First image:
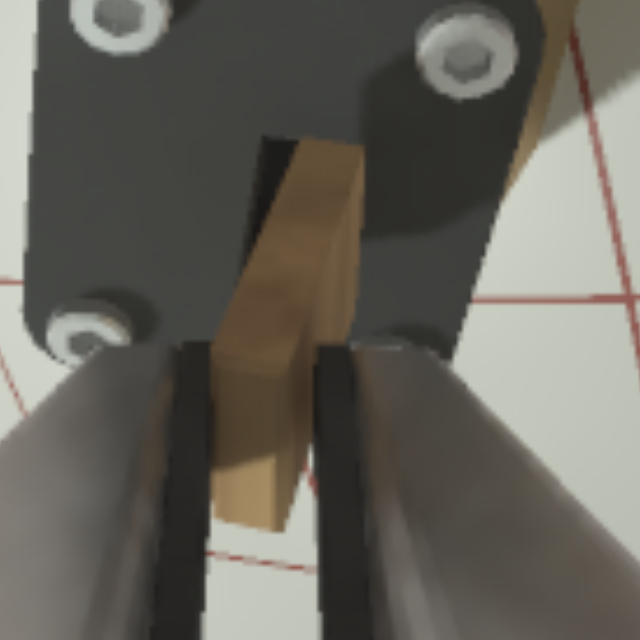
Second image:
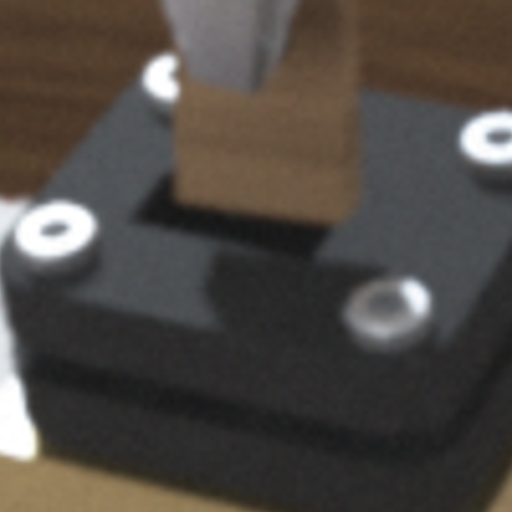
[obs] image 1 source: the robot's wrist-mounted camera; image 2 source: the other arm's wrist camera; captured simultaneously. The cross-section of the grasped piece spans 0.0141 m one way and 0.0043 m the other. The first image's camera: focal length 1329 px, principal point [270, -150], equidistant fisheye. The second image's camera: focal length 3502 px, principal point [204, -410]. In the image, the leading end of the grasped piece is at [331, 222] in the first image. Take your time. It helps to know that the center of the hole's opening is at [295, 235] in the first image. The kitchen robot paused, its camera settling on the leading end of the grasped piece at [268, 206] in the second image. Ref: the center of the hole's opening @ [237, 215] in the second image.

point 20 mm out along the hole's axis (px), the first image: [290, 445]
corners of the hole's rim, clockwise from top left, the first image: [268, 141], [357, 152], [319, 319], [238, 310]
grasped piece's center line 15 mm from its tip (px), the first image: [276, 371]
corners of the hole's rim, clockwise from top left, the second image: [168, 174], [342, 211], [309, 256], [134, 218]
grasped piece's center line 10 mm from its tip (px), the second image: [266, 90]
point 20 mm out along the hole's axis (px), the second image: [207, 10]
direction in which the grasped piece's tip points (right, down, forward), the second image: [0.02, 0.96, 0.26]
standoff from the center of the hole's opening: 3.2 mm
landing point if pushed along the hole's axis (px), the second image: [273, 238]
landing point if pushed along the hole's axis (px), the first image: [330, 193]

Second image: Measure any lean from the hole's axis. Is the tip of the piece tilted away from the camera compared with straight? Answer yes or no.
no

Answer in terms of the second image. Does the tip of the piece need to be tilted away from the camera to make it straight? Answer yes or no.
yes

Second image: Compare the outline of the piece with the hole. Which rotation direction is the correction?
Clockwise

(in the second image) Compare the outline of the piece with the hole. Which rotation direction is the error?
Counterclockwise

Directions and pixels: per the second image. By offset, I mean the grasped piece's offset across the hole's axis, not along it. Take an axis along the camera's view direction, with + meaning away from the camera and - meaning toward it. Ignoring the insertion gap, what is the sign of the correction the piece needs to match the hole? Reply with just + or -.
+

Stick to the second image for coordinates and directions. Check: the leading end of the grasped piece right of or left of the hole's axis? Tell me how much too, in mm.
2.6 mm right

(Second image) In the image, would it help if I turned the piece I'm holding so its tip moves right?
Yes

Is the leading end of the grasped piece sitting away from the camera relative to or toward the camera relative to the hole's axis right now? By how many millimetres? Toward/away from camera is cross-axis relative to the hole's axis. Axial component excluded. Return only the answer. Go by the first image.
3.8 mm toward

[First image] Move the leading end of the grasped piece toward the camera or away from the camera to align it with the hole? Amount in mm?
3.8 mm away
